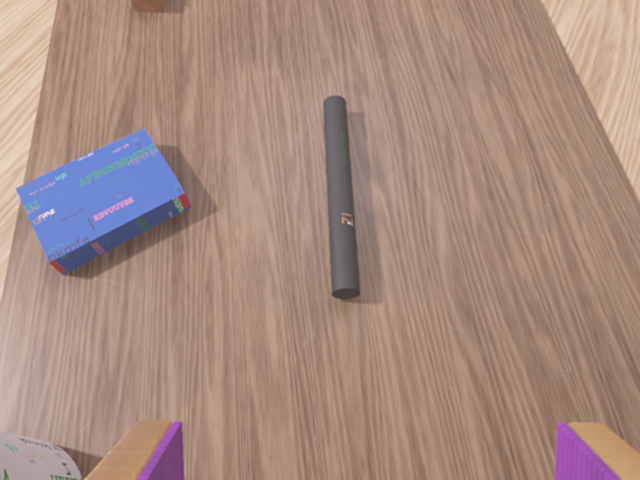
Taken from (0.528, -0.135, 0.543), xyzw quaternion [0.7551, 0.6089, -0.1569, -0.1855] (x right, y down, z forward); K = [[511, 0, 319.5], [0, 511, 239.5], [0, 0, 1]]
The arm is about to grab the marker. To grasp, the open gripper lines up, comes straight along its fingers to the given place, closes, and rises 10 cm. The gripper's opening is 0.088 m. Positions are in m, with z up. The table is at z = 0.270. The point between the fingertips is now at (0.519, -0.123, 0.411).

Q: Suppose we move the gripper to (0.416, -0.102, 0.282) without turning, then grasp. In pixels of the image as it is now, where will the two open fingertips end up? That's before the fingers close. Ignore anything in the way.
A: (263, 276) and (421, 276)

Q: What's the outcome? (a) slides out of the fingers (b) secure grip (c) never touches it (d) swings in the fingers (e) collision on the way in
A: b
